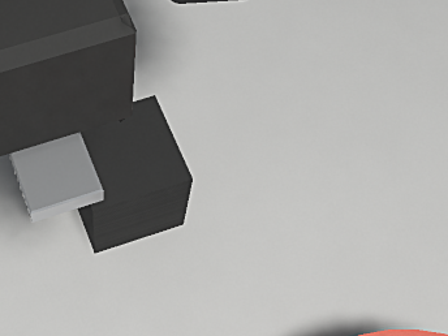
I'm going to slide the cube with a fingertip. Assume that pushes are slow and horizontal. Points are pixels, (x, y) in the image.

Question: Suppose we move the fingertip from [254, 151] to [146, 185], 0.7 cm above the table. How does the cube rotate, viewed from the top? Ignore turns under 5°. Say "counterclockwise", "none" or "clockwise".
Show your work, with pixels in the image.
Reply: In the image, it goes mostly left.
The center of mass is at [124, 176]. Projected to the push's height, it's at [123, 192].
The push's line passes through the center of mass.
Pushing left, through the center of mass, slides it with almost no turn.
Answer: none
